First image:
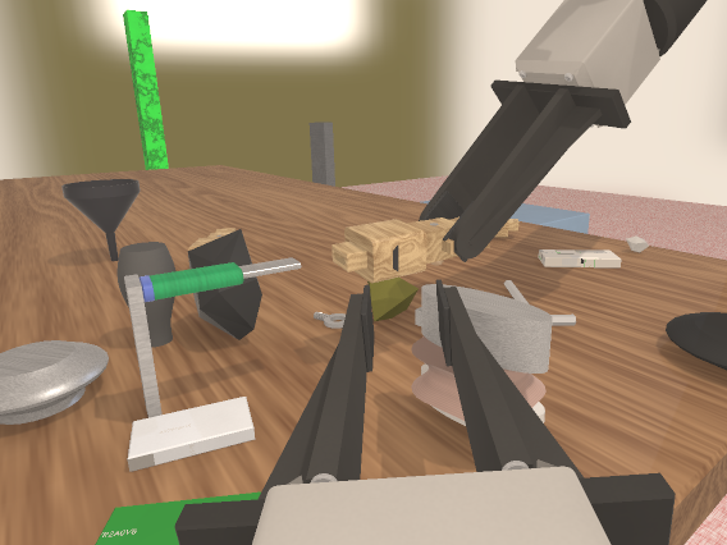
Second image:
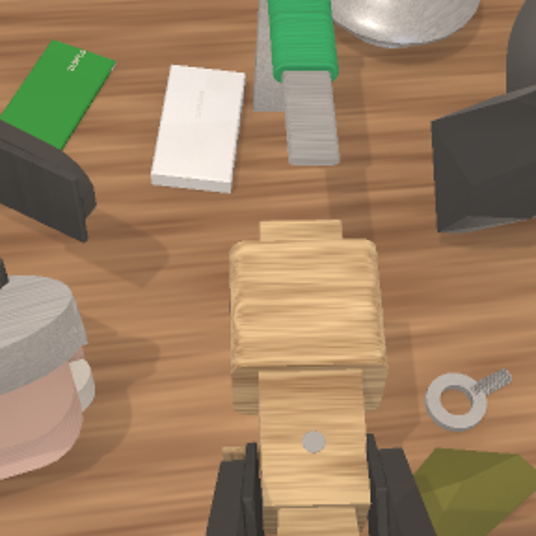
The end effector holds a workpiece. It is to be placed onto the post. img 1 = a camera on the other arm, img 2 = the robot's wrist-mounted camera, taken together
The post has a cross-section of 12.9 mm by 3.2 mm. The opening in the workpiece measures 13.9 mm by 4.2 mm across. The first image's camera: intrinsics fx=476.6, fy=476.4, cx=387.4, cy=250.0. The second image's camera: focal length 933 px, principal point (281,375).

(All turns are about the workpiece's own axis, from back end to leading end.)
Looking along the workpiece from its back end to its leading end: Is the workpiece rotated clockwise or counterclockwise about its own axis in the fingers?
Clockwise
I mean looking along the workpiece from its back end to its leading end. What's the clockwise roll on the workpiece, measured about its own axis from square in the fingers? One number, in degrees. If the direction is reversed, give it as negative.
4
